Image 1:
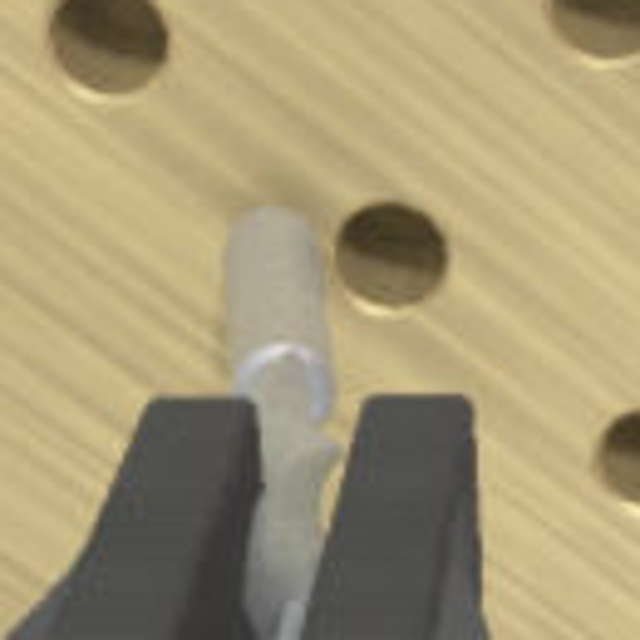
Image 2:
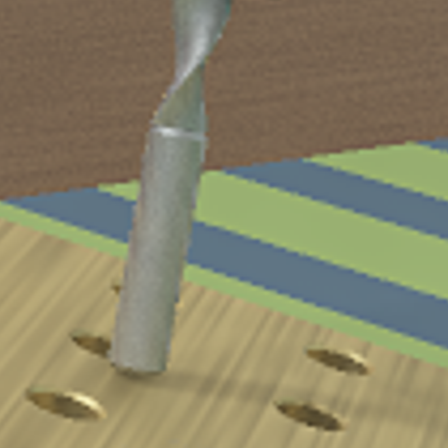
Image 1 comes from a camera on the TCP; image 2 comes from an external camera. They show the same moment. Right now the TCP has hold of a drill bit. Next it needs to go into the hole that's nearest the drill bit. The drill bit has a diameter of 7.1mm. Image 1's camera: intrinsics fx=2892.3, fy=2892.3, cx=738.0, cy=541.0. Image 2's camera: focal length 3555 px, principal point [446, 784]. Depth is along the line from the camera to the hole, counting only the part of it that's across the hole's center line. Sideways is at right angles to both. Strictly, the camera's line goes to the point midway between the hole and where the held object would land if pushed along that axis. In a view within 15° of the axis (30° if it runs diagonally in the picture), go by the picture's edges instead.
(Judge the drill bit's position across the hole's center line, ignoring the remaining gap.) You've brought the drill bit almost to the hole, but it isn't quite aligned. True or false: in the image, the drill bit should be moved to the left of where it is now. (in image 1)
False

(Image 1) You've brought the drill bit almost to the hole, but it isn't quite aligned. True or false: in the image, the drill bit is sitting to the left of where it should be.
True

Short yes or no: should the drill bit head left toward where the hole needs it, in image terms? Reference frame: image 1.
No

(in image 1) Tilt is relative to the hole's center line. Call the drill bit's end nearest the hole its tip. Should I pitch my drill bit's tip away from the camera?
No.

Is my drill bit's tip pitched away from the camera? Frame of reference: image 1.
Yes.

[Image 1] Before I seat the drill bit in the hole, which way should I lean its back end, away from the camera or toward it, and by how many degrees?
Away from the camera, by 4 degrees.

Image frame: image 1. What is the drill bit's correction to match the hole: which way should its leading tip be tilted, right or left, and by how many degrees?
Right, 9 degrees

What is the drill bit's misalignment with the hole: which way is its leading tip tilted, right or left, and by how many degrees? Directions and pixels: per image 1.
Left, 9 degrees

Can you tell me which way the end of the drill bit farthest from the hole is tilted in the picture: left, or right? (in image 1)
Right
